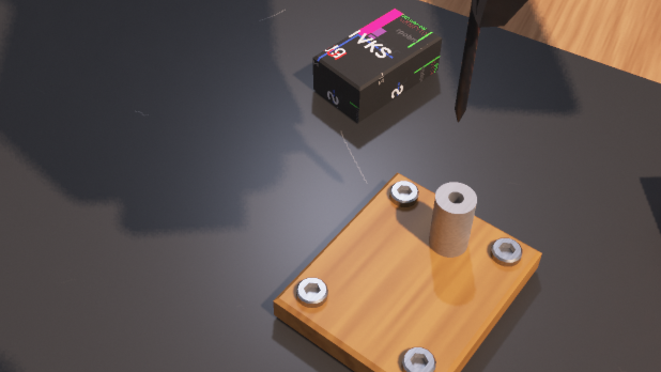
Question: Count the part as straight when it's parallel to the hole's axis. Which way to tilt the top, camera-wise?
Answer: Toward the camera.

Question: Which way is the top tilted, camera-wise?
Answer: Away from the camera.

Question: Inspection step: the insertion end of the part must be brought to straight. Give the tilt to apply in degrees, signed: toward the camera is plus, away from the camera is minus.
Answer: -4°

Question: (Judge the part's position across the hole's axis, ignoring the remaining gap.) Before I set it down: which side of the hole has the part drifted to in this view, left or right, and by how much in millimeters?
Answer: Left, 2 millimeters
